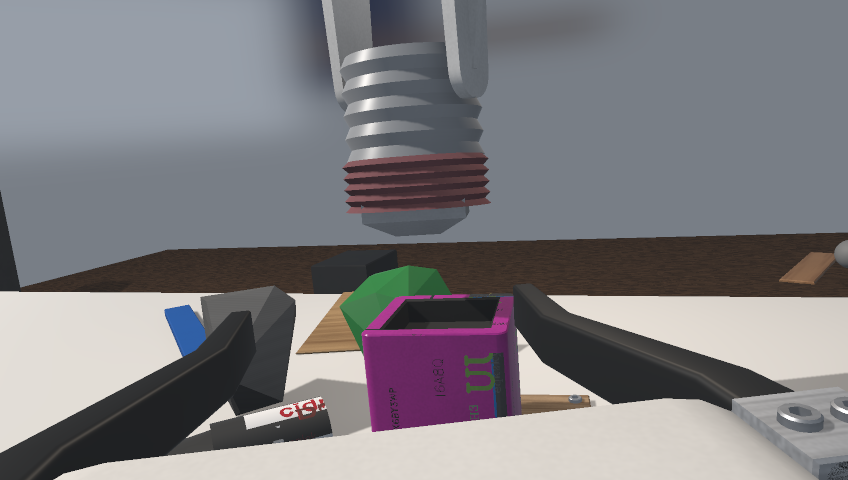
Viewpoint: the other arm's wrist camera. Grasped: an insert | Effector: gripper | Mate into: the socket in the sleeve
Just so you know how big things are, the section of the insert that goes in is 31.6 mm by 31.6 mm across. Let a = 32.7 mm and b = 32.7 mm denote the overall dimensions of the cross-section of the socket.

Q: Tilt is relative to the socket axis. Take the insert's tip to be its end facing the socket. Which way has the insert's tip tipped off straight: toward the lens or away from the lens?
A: Toward the lens, by 4°.
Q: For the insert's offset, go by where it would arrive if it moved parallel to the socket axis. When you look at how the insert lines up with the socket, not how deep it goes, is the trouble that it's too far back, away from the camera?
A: Yes
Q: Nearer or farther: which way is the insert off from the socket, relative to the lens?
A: Farther
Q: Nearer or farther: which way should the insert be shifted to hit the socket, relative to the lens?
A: Nearer
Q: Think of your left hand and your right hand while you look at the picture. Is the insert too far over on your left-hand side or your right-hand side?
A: It's too far over on the left-hand side.
